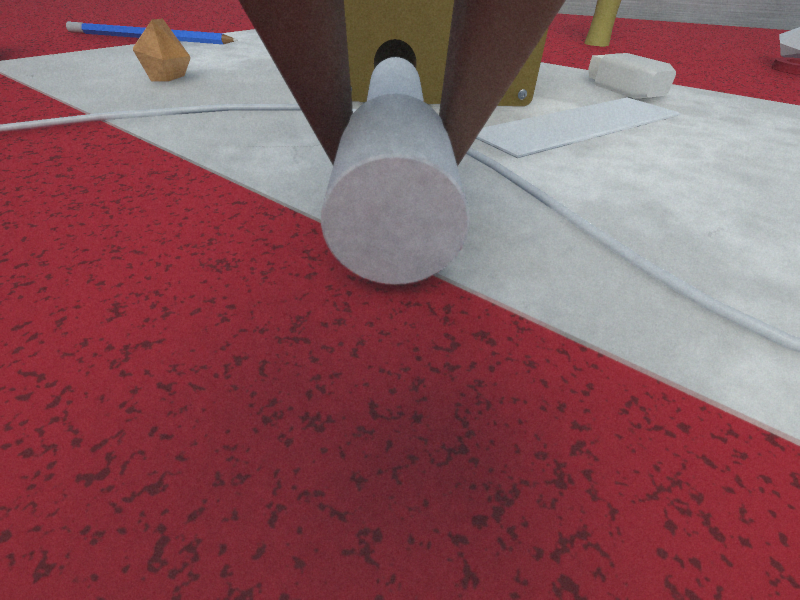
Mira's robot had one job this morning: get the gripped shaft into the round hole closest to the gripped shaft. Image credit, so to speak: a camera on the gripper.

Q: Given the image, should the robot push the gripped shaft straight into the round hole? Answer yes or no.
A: Yes. It's lined up and straight, so slide it straight in.
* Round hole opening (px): (395, 64)
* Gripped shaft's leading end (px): (395, 85)
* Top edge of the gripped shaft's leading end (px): (395, 57)
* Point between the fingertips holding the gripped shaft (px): (394, 162)
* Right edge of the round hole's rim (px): (416, 64)
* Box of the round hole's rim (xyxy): [373, 39, 416, 87]
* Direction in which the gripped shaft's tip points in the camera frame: [-0.01, -0.65, 0.76]

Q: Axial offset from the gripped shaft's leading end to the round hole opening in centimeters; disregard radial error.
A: Hard to tell from nearly end-on: roughly 3.4 to 5.6 cm. A look from the side would settle it.
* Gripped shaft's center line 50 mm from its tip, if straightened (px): (395, 131)
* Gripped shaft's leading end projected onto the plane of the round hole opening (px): (395, 63)
